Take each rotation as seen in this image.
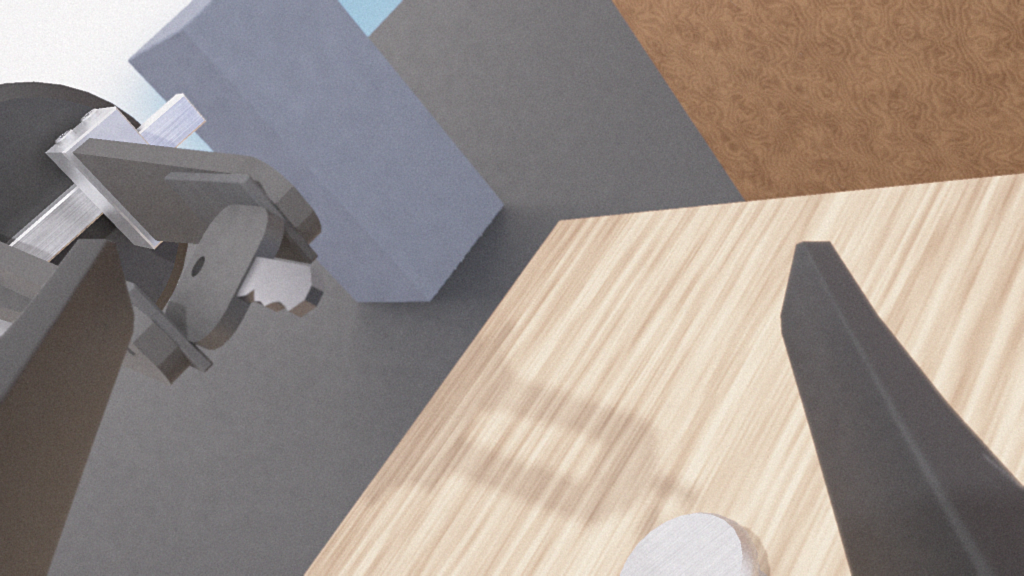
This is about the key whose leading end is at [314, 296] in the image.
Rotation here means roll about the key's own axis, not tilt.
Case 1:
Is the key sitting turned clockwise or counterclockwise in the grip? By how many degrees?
Counterclockwise, 18.8 degrees
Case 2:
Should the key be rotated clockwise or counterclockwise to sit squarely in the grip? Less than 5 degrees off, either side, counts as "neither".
Clockwise
